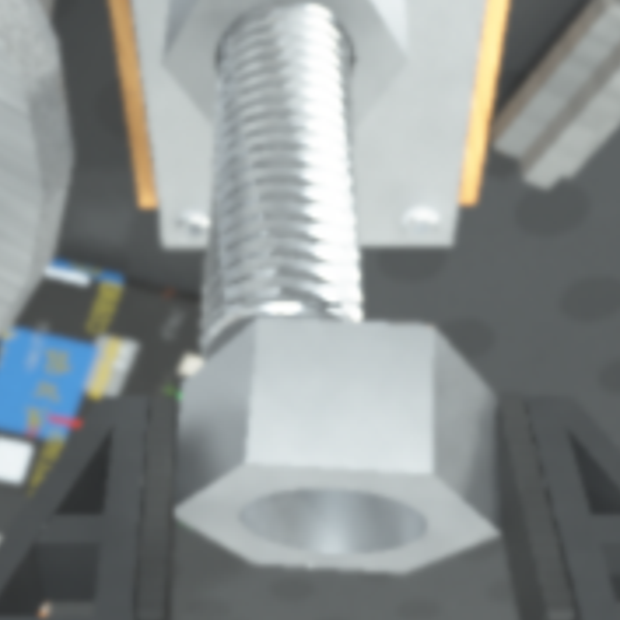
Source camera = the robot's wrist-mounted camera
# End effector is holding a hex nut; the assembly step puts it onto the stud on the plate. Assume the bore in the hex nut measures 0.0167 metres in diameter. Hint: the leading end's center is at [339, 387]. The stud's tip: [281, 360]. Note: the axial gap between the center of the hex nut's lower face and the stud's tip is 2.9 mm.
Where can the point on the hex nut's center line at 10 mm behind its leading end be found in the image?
[334, 485]

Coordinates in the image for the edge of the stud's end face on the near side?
[279, 310]

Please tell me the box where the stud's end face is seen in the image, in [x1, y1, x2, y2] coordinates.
[206, 311, 356, 405]

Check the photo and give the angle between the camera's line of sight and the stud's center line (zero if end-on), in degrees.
51°

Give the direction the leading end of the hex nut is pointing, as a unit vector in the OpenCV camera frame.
[0.08, -0.89, 0.44]

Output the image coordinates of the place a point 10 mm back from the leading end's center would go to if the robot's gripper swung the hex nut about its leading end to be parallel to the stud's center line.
[341, 476]

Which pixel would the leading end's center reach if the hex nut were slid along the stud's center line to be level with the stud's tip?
[338, 362]

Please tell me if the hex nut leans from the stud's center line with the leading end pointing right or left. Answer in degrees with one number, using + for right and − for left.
3

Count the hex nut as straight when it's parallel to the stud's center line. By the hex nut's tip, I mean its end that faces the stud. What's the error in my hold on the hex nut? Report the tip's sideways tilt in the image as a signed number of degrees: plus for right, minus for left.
3°

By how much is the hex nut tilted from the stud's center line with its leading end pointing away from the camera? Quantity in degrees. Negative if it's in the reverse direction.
-11

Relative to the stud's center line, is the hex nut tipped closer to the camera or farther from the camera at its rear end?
Farther
